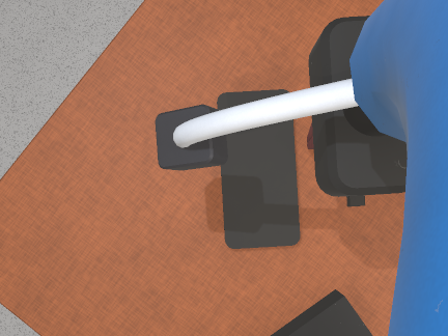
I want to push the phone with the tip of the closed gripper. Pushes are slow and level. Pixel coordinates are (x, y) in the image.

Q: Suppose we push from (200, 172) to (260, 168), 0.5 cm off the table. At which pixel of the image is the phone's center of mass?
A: (258, 169)

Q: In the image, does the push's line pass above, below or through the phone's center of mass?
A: Through it

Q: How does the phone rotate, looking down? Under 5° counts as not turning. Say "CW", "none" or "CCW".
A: none
